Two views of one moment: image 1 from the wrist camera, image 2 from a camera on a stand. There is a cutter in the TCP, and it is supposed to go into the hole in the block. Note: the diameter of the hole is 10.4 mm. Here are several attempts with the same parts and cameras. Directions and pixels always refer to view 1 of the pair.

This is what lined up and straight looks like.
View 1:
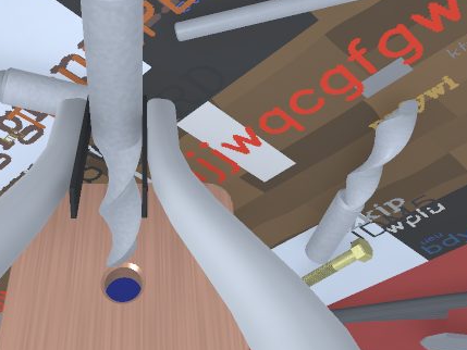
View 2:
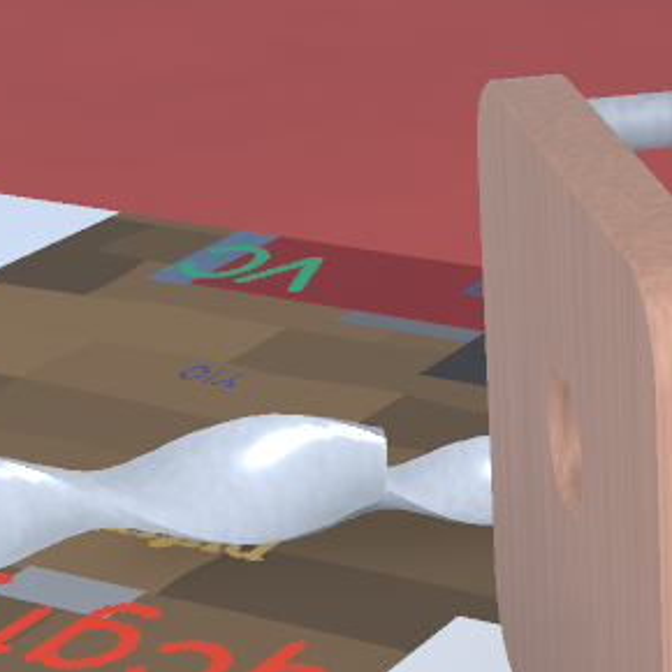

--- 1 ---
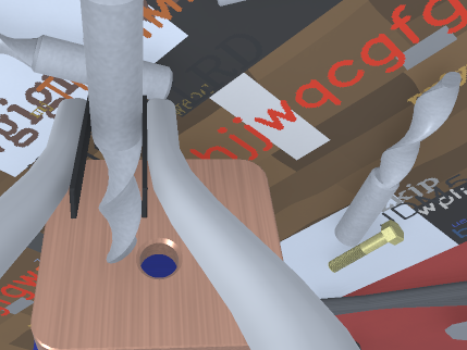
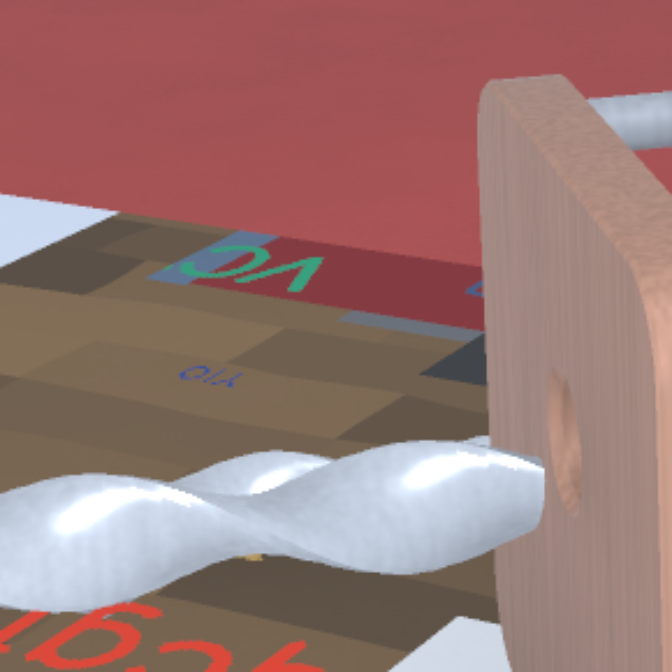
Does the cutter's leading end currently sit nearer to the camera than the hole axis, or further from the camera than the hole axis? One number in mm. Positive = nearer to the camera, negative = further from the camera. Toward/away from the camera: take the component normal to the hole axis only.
0.0

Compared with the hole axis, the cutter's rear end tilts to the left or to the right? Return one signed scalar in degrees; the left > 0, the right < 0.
-0.1

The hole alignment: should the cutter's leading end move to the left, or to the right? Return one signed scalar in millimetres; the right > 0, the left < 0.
+9.8

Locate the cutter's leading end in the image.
(121, 249)

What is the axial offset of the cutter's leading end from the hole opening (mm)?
4.6
